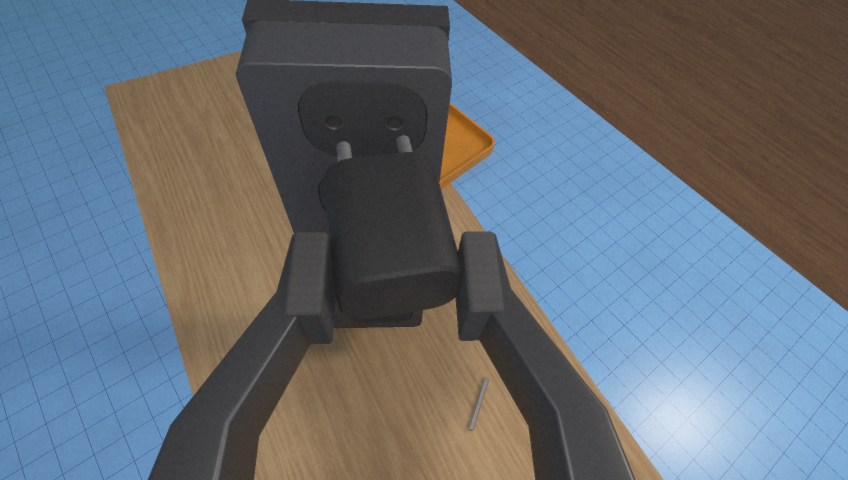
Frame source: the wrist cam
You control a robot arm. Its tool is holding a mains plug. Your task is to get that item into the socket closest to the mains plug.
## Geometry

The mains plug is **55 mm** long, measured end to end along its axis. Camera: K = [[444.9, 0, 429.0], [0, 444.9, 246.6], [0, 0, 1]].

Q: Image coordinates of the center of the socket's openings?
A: (364,123)
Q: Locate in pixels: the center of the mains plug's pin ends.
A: (373,142)
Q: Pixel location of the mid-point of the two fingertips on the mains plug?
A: (395,252)
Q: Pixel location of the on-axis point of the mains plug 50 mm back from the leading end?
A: (398,280)
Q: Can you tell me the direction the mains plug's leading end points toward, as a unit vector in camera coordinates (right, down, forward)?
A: [-0.20, -0.84, 0.50]
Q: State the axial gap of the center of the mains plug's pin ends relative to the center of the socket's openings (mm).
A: 3.9 mm
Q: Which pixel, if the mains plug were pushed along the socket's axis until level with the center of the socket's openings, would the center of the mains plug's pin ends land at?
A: (373,133)
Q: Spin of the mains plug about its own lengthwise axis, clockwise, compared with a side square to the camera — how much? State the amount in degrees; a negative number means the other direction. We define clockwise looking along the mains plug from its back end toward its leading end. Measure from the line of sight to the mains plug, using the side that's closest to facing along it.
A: 4.8
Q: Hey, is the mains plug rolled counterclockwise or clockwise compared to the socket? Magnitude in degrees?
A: 0.0°
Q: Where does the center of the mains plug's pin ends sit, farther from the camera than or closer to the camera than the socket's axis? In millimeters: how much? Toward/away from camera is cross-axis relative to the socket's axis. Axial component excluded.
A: farther, 4.2 mm
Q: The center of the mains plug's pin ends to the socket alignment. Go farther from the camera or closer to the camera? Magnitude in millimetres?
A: closer, 4.2 mm
